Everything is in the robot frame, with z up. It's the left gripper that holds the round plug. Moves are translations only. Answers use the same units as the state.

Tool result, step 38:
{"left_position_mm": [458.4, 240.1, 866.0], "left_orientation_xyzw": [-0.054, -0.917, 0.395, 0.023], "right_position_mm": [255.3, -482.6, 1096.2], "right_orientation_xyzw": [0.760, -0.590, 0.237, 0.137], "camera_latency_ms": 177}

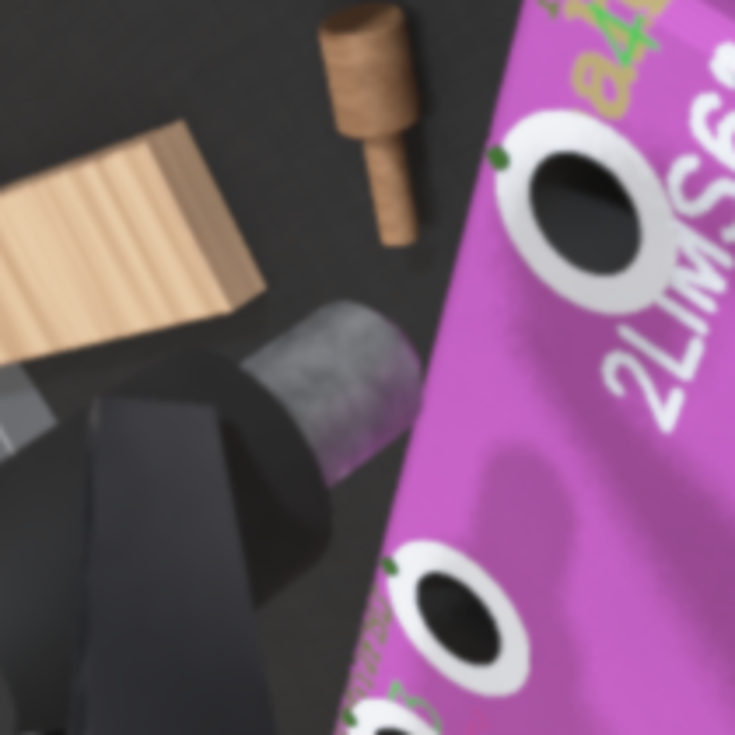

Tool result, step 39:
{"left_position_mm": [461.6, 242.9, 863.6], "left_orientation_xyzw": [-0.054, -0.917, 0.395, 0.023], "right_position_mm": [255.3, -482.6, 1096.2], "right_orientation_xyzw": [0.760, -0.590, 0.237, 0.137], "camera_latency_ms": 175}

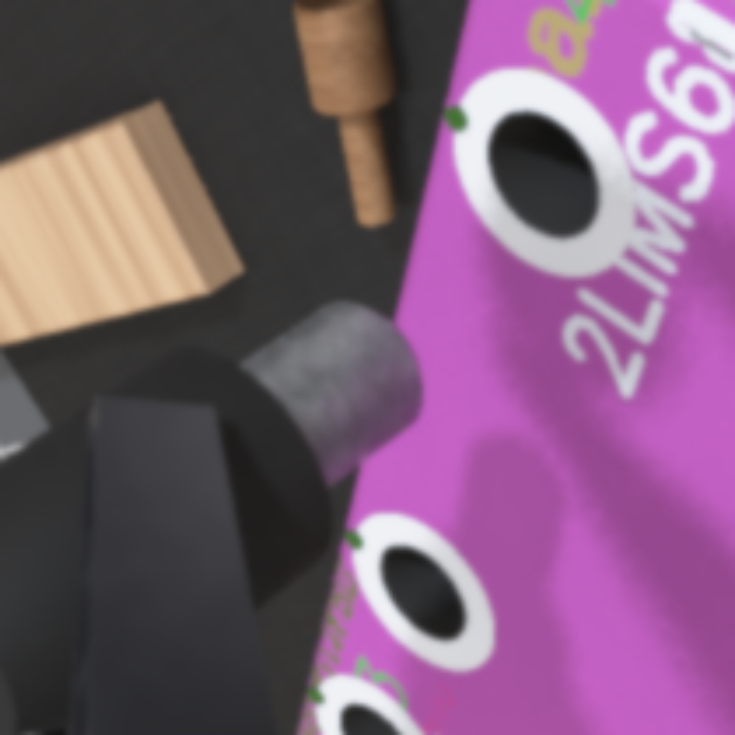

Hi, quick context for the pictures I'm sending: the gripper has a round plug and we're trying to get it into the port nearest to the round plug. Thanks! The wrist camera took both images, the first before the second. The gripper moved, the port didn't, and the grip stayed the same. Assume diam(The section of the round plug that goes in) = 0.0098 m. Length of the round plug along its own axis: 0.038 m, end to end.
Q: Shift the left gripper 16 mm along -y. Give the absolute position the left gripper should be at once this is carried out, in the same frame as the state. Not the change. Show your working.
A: Now at [461.6, 242.9, 863.6]
Move by [0.0, -16.0, 0.0]
x: 461.6 + 0.0 = 461.6
y: 242.9 - 16.0 = 226.9
z: 863.6 + 0.0 = 863.6
Answer: [461.6, 226.9, 863.6]
